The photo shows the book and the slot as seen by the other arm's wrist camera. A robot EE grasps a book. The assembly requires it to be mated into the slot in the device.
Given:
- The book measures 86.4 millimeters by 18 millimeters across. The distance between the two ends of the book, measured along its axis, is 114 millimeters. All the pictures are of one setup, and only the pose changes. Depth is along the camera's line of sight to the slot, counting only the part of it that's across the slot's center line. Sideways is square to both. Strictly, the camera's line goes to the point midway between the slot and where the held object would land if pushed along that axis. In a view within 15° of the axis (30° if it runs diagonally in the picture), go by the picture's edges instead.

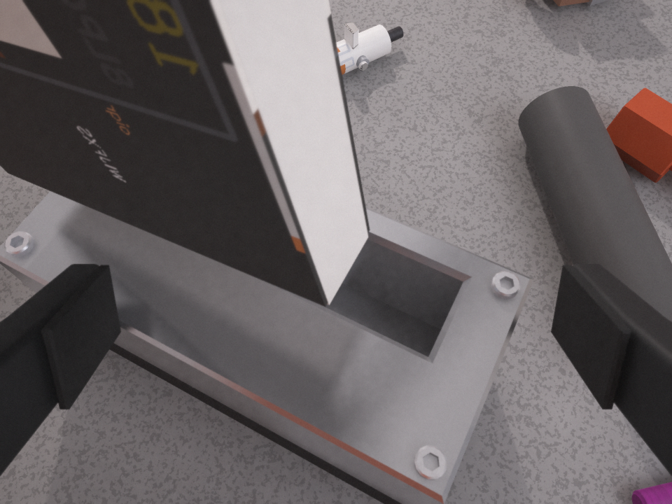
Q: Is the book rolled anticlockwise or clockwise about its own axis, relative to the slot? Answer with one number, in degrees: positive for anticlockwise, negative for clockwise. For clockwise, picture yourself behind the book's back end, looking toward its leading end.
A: 0
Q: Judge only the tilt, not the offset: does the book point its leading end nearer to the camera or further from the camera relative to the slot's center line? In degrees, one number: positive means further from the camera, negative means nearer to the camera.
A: -7
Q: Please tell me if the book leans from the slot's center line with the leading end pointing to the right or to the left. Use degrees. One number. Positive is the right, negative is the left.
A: +5
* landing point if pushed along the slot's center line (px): [193, 242]

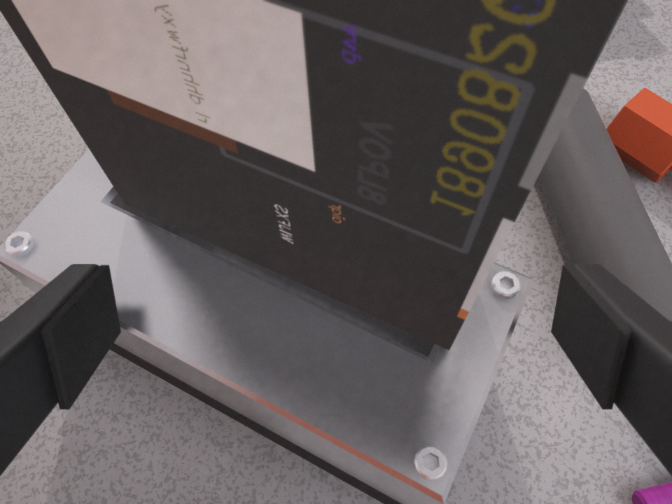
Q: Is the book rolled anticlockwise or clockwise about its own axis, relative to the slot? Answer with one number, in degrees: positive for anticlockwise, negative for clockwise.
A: +1
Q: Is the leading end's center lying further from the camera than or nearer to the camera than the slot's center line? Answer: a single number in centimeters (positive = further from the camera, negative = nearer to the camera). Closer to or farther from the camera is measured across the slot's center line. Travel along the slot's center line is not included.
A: -0.29
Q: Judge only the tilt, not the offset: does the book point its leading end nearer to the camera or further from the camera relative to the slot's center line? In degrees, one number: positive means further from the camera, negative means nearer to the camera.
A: 0
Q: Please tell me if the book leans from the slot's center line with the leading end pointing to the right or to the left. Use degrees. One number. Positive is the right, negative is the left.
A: 0
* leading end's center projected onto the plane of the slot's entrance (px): [294, 245]

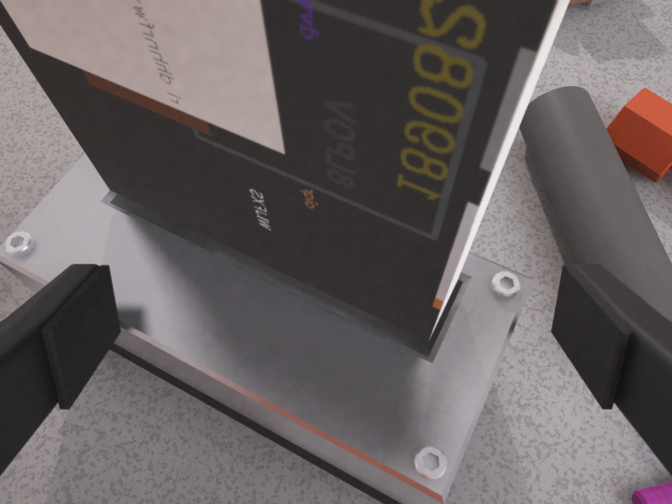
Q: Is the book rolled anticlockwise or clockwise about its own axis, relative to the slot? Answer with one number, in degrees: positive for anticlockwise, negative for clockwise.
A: 0
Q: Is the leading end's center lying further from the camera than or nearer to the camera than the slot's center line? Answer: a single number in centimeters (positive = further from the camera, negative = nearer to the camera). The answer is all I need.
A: 0.00
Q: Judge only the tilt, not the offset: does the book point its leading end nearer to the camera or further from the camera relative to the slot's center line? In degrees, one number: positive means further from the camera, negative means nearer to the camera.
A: 0
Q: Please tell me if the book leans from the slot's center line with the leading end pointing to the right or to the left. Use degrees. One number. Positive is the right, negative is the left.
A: 0
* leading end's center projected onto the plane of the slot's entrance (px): [277, 237]

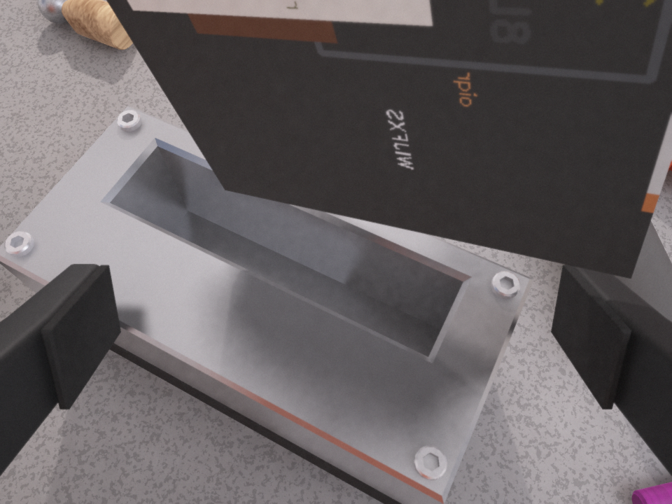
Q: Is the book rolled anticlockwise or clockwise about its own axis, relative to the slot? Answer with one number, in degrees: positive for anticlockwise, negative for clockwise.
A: +4
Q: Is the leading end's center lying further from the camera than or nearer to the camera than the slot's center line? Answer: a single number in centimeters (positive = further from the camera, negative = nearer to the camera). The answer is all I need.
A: -0.25
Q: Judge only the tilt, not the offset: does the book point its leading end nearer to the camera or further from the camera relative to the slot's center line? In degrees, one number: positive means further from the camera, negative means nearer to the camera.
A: -7
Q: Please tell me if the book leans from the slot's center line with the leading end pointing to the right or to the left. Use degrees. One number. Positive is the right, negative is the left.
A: +13
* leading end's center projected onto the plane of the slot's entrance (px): [403, 243]
